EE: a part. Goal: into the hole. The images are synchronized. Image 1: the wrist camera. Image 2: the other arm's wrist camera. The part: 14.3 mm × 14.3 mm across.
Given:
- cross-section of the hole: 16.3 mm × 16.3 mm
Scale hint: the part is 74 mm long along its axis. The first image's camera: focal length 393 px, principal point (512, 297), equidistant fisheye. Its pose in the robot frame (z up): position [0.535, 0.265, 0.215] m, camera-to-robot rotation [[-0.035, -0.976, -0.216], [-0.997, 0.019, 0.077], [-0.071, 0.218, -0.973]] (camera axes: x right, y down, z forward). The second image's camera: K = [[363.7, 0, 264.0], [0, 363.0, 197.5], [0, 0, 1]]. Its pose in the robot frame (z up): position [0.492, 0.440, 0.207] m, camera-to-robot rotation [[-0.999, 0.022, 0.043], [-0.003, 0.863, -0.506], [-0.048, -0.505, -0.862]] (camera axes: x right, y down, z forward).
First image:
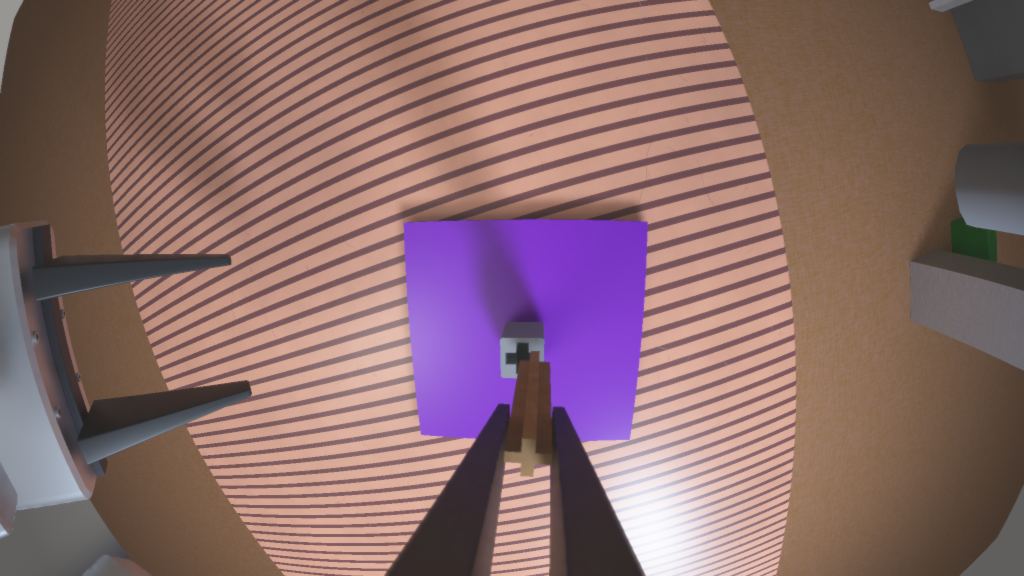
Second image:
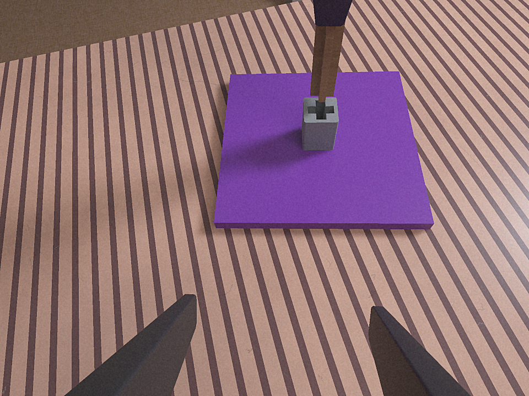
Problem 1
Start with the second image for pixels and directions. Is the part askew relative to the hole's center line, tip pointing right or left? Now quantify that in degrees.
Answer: 0 degrees

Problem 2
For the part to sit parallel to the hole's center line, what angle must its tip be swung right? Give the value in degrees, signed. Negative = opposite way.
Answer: 0

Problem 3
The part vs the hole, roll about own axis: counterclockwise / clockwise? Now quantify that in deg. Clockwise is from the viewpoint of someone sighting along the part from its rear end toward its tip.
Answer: 2 degrees clockwise

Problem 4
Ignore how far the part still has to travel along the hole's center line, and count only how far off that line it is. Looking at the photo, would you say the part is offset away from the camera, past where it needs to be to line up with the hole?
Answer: Yes

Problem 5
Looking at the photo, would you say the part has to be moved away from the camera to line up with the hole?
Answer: No
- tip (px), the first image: (534, 365)
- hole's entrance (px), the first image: (522, 358)
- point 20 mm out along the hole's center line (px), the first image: (520, 375)
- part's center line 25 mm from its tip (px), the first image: (533, 388)
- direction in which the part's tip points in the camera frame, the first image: [0.08, -0.22, 0.97]
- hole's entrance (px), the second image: (320, 109)
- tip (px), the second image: (321, 93)
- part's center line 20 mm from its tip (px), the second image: (324, 67)
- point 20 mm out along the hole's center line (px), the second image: (323, 85)
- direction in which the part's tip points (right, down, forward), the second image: [0.05, 0.50, 0.87]
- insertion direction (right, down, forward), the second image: [0.05, 0.51, 0.86]
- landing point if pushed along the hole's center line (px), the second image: (320, 102)
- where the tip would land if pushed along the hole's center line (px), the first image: (534, 359)
